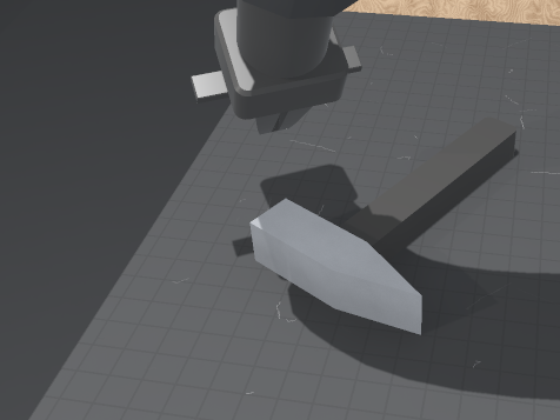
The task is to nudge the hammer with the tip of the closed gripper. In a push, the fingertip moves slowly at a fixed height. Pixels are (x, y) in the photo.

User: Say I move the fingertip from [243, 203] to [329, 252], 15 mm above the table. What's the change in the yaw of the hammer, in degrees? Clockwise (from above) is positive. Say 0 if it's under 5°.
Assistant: 0
